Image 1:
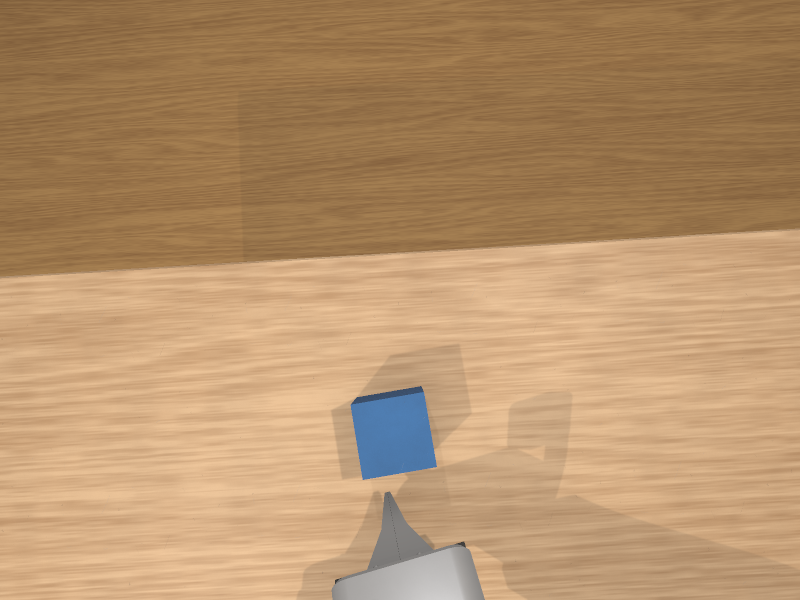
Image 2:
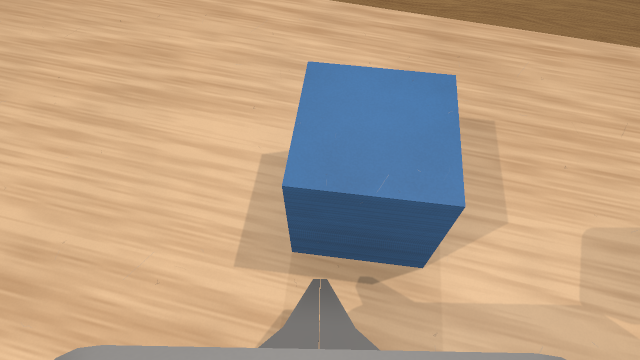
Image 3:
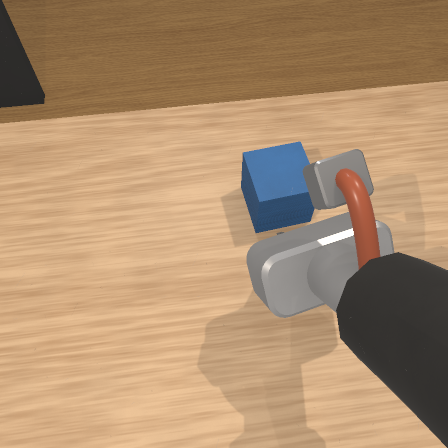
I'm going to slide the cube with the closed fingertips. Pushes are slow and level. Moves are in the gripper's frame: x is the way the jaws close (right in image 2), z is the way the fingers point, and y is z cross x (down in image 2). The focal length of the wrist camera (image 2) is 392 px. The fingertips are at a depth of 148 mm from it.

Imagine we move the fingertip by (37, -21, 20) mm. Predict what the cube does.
It slides, and turns counterclockwise by about 20° (seen from above).

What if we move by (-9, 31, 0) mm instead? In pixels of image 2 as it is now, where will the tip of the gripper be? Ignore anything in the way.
(296, 354)

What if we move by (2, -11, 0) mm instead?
(326, 255)

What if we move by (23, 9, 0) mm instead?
(379, 305)
